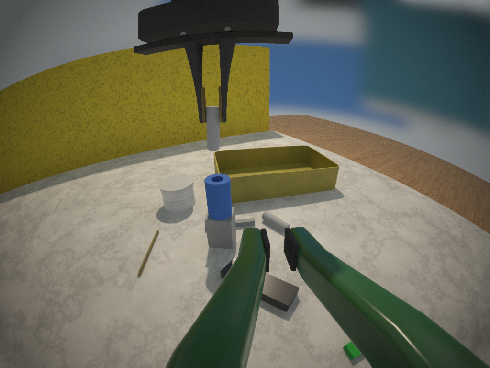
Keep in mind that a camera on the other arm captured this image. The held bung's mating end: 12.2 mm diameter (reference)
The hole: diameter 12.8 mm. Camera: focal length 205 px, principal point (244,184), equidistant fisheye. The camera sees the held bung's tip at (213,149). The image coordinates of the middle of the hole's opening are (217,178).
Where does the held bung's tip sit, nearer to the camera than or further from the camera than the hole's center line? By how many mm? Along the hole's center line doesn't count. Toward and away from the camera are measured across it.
Hard to tell from this view: probably between 10 mm nearer and 0 mm. I'd look again from closer, or from another side.

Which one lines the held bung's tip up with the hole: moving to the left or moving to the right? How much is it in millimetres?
Right, 2 mm

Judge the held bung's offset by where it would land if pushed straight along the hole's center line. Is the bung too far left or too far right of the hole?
left

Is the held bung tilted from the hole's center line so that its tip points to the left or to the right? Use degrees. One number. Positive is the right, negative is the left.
-3

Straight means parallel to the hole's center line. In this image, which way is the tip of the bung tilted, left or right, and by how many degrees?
Left, 3 degrees
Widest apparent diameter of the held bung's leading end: 12 px
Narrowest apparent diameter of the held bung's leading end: 3 px
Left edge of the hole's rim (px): (211,179)
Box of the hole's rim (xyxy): [211, 176, 223, 181]
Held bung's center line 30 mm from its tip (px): (213,117)
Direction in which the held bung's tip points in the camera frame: [-0.04, 0.90, 0.43]
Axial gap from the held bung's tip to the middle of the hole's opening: 32 mm
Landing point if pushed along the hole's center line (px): (215,180)
